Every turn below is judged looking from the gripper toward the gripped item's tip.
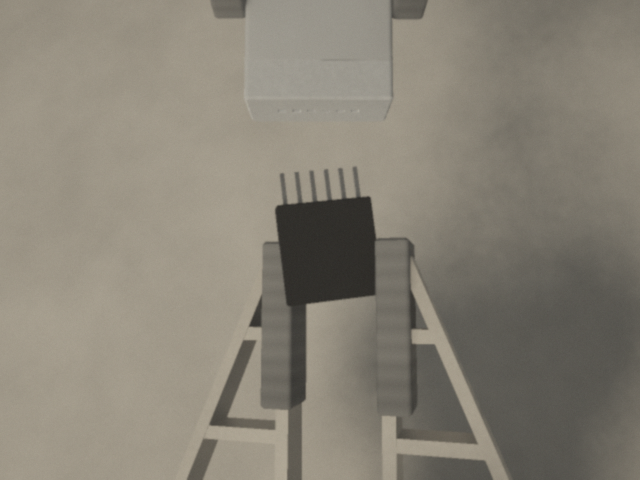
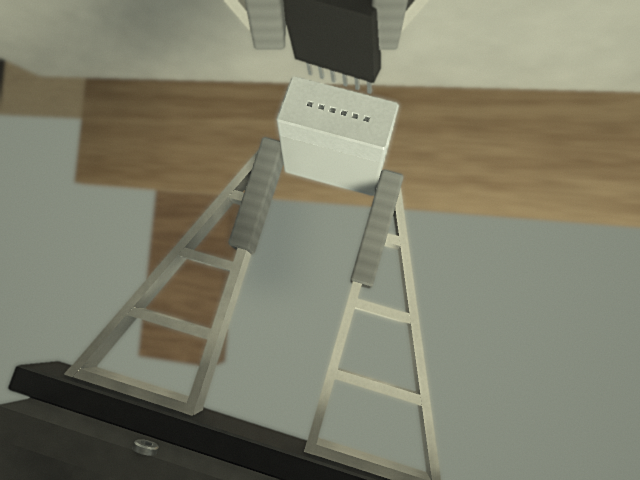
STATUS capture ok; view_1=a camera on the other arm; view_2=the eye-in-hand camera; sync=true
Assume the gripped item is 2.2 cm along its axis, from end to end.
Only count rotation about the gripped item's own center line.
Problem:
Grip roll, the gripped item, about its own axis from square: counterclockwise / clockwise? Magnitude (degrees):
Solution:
clockwise, 24 degrees

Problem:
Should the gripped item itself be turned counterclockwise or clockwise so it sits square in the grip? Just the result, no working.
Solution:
counterclockwise
